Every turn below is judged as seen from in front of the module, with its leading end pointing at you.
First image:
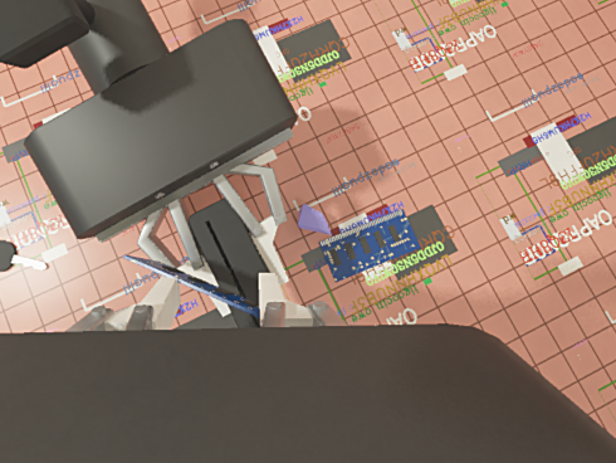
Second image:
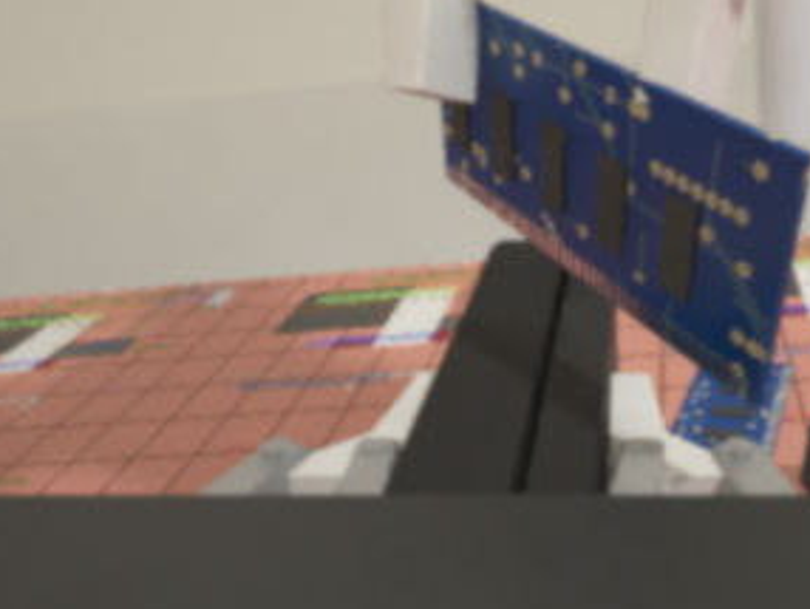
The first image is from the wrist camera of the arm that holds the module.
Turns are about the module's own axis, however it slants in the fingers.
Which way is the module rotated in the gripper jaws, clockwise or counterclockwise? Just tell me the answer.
counterclockwise

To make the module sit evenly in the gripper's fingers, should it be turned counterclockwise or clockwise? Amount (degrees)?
24° clockwise

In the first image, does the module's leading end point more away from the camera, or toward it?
away
